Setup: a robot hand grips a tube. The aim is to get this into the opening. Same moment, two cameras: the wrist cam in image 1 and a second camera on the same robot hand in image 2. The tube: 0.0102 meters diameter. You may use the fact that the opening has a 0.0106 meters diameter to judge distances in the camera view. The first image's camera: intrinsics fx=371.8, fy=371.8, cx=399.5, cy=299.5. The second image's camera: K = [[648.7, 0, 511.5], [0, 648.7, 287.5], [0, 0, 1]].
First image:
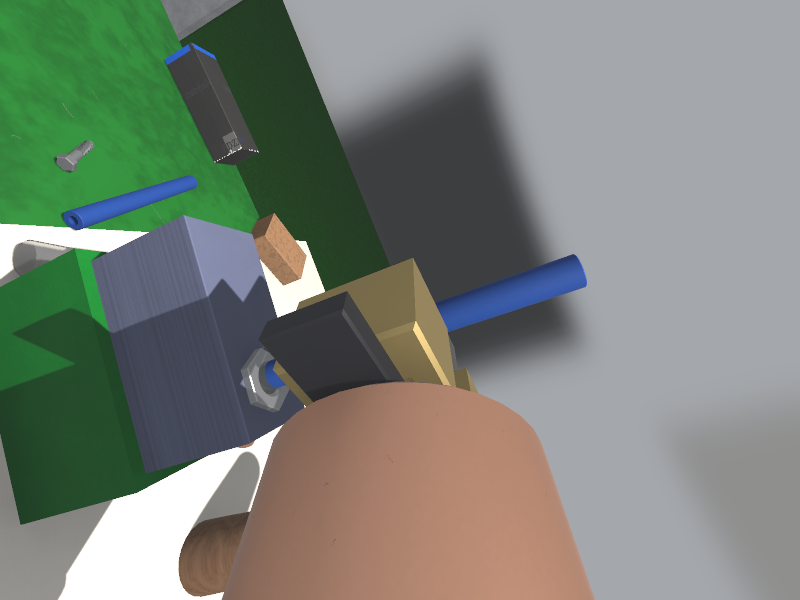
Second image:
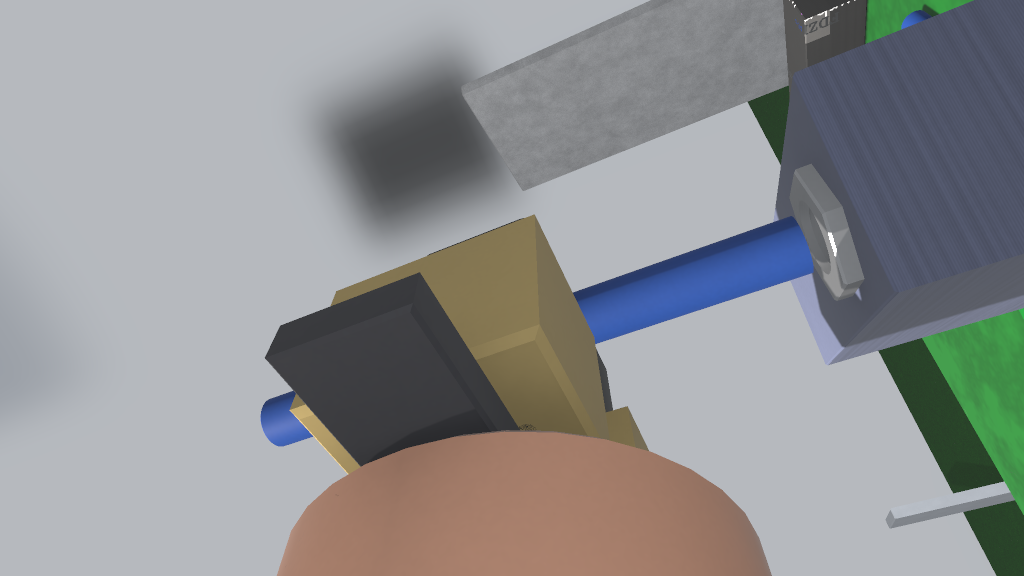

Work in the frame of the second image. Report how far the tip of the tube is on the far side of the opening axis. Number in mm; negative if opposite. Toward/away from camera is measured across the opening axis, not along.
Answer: 1.1
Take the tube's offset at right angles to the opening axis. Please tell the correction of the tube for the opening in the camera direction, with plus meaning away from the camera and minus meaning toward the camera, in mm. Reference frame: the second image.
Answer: -1.1 mm
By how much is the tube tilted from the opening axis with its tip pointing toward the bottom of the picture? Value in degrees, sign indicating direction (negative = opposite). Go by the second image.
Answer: 0
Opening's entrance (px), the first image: (270, 378)
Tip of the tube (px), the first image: (274, 374)
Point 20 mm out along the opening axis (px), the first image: (318, 362)
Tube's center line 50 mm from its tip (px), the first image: (401, 330)
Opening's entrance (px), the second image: (814, 237)
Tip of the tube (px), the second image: (801, 244)
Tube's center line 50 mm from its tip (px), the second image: (527, 337)
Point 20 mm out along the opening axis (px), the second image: (695, 277)
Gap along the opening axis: 2.1 mm
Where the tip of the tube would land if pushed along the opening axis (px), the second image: (813, 240)
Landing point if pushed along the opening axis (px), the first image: (269, 375)
